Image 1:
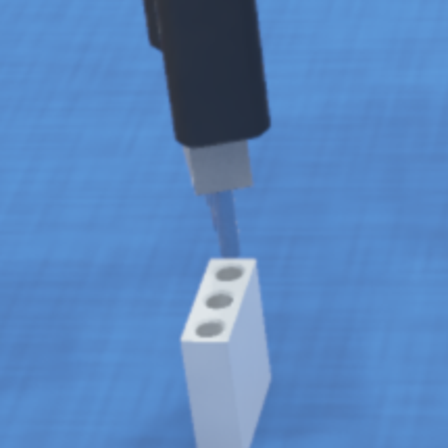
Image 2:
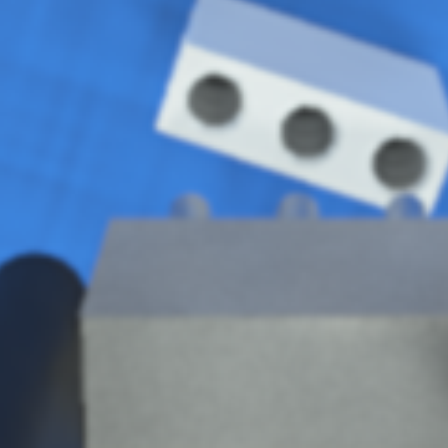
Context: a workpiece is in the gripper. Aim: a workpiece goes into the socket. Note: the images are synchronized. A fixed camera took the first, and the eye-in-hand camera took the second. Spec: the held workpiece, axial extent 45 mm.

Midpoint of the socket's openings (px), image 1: (218, 299)
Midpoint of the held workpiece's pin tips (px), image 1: (223, 227)
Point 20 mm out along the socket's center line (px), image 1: (208, 228)
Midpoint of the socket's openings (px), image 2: (307, 133)
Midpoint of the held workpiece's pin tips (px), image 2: (297, 213)
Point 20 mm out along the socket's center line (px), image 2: (308, 184)
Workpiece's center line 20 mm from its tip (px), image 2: (298, 279)
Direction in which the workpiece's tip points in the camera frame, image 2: [0.00, -0.20, 0.98]
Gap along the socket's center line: 20 mm
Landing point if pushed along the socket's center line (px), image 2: (297, 159)
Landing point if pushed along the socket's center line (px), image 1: (233, 299)

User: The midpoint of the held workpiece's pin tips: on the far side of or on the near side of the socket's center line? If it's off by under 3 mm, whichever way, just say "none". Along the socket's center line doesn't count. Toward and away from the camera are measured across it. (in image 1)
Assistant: none

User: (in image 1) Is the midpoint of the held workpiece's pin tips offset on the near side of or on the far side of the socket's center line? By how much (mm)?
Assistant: Near side, 1 mm

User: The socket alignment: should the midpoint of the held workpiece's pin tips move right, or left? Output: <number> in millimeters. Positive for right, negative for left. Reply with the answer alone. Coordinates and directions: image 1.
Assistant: -3

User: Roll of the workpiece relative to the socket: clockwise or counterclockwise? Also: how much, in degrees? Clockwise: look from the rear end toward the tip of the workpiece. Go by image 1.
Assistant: Counterclockwise, 20°

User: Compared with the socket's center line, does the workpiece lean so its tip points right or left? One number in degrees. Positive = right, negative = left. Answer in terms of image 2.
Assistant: 0

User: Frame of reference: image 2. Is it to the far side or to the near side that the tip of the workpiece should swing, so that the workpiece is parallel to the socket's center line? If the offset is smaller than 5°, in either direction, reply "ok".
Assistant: ok
